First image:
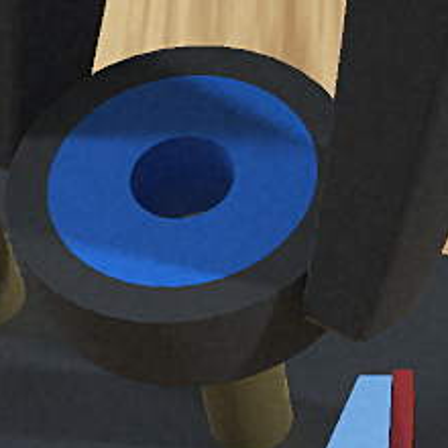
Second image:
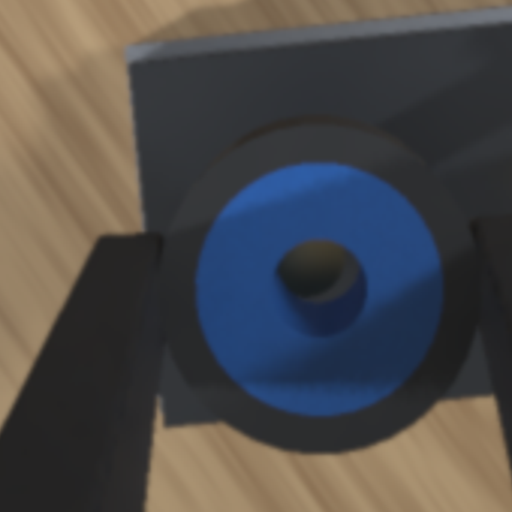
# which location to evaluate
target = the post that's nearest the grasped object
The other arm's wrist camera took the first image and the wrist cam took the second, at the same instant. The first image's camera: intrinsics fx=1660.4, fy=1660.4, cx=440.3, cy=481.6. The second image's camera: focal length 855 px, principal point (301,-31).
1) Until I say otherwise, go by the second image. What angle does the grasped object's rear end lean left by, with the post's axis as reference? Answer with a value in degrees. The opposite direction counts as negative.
0
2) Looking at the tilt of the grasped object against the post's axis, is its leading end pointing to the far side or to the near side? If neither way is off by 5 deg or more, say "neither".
neither
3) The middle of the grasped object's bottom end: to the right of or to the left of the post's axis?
right
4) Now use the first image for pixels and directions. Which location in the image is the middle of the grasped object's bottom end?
(202,251)
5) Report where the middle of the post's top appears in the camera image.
(220,267)
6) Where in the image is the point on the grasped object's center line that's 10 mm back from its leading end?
(185,187)
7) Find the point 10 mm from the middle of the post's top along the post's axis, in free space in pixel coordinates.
(207,202)
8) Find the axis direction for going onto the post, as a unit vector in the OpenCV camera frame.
[0.01, 0.53, 0.85]
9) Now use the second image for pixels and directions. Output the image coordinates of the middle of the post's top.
(305,257)
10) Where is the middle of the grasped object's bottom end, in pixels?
(317,258)
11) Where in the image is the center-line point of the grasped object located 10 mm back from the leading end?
(319,283)
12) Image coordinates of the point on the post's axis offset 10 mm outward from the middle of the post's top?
(305,286)
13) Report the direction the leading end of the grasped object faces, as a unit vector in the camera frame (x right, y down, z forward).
[0.01, 0.07, 1.00]
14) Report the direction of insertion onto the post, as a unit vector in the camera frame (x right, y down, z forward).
[0.01, 0.02, 1.00]
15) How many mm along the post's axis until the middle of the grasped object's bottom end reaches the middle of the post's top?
2.2 mm
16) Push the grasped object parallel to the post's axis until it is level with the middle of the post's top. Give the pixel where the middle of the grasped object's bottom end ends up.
(317,252)
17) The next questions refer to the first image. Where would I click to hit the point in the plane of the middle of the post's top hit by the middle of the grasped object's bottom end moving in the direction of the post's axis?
(205,265)
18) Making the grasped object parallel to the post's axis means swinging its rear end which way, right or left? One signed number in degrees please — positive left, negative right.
-2
